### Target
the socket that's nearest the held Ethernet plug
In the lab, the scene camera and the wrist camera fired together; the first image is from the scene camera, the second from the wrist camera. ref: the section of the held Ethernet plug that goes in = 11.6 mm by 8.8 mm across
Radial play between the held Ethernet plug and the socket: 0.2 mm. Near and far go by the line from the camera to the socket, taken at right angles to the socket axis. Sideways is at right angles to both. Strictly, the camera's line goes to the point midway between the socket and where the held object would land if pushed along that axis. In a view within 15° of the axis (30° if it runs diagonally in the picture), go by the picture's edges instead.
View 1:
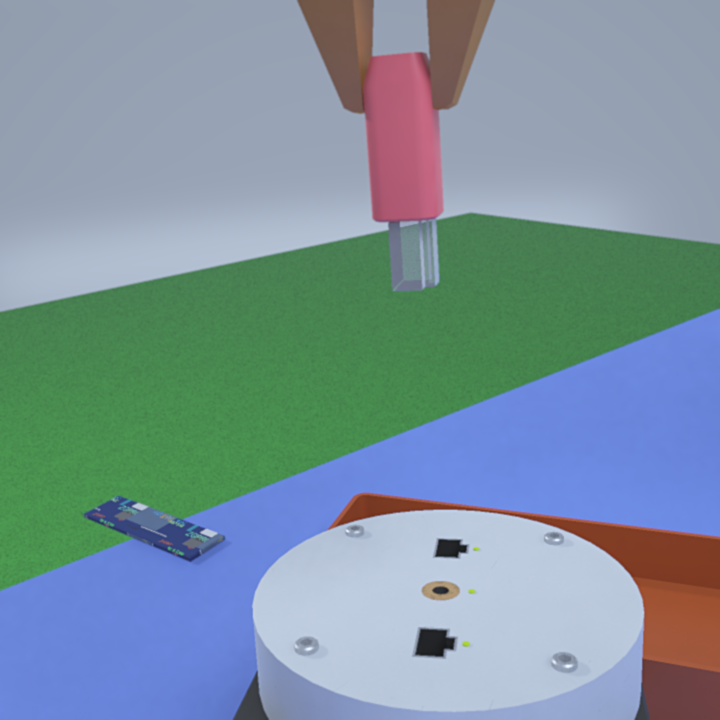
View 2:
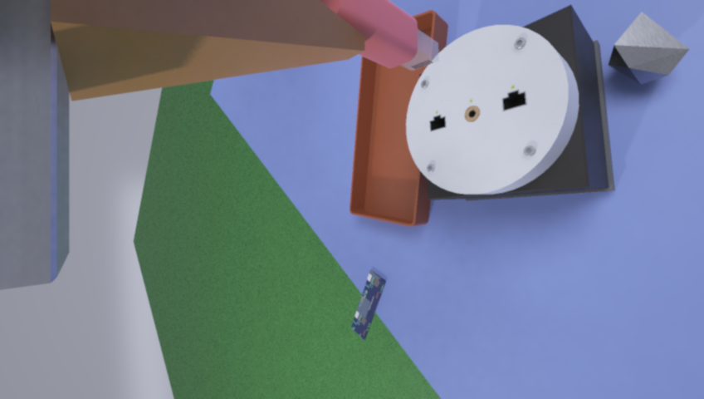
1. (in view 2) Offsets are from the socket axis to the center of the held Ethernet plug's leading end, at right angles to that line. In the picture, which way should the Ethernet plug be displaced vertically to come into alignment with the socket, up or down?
Up
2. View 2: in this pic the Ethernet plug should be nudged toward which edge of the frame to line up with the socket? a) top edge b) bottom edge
a
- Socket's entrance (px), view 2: (514, 101)
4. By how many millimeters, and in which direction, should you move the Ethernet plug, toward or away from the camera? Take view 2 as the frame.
1 mm away from the camera
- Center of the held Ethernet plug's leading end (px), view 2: (425, 57)
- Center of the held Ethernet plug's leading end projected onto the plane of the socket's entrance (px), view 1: (424, 642)
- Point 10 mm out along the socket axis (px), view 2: (507, 97)
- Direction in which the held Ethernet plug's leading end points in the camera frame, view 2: [0.71, -0.03, 0.71]
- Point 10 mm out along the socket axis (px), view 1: (430, 606)
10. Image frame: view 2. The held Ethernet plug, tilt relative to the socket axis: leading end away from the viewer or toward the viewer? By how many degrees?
Away, 2.9°
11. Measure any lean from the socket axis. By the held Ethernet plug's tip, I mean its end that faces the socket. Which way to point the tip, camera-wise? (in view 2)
Toward the camera.
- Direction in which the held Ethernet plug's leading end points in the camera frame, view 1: [0.08, 0.96, 0.28]
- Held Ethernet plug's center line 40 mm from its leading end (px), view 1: (401, 96)
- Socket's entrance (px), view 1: (431, 642)
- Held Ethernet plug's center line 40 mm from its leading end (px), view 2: (348, 14)
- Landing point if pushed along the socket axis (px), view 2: (514, 104)
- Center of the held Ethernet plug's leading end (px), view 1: (412, 285)
